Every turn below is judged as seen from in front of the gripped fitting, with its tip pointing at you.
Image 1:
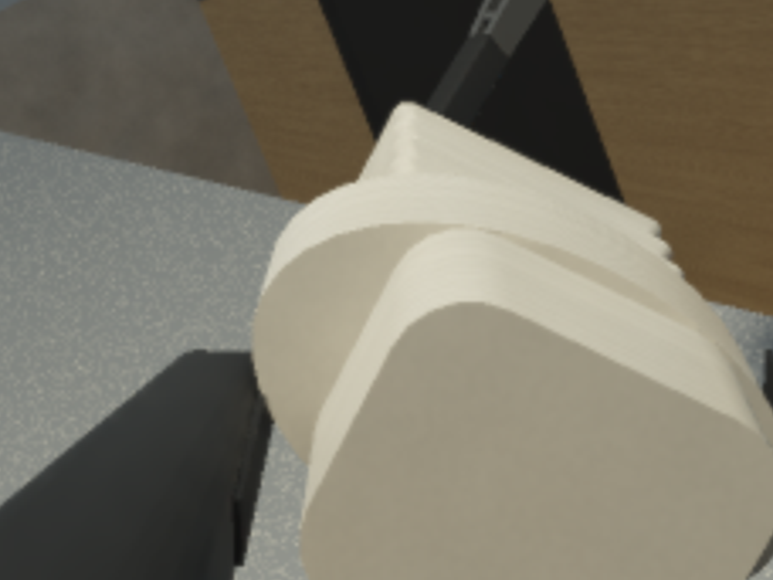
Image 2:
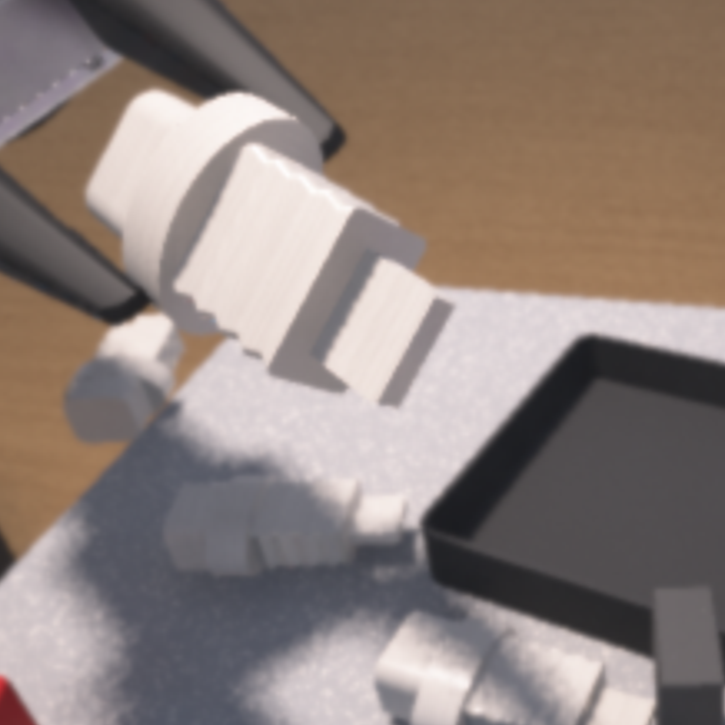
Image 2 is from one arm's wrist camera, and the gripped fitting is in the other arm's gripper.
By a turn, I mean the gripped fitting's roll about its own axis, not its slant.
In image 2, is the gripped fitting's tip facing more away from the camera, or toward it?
toward

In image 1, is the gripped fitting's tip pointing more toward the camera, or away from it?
away

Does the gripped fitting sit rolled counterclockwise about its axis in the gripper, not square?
yes
